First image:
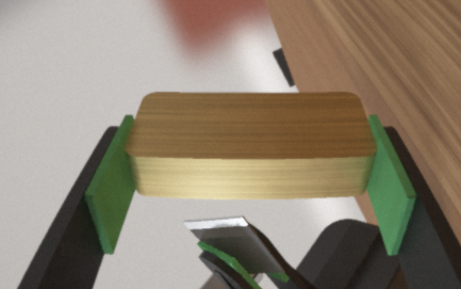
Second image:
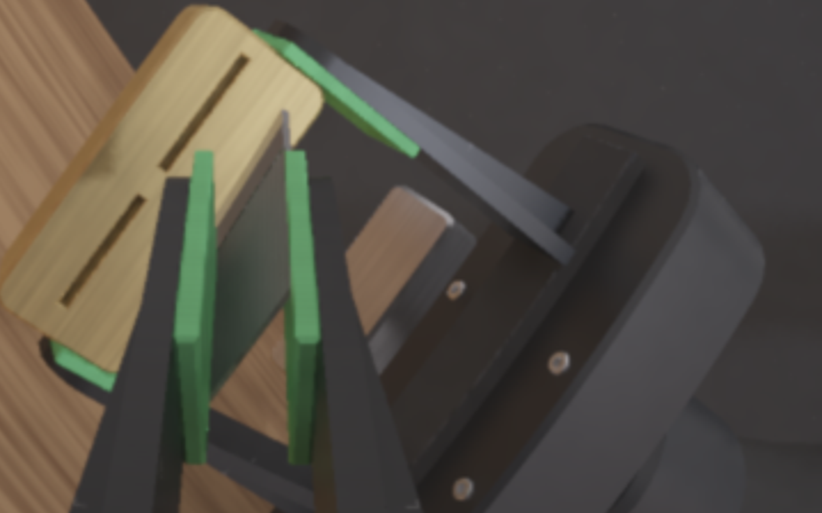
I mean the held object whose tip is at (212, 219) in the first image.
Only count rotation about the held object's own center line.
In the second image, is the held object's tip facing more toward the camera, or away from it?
Away
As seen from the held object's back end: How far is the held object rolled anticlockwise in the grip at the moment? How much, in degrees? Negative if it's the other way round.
-28
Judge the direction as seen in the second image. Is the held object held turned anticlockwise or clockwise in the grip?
Clockwise
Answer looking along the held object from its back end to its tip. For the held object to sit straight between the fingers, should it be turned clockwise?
No
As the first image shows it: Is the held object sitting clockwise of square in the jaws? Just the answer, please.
No
